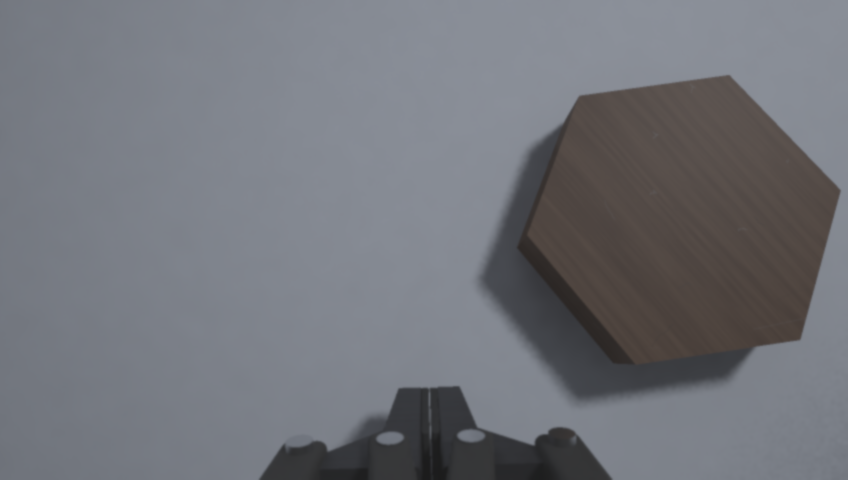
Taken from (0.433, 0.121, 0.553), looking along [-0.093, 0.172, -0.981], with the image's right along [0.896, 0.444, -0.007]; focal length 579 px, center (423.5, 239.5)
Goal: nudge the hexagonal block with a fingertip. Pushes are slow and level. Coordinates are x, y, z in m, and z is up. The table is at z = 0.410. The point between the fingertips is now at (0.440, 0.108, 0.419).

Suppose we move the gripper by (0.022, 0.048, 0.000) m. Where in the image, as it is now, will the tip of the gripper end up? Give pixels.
(605, 275)

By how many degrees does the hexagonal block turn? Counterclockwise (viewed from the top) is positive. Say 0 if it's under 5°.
0

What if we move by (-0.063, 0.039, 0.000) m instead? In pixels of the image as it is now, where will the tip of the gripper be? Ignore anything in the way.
(267, 153)

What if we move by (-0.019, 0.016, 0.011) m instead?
(381, 313)
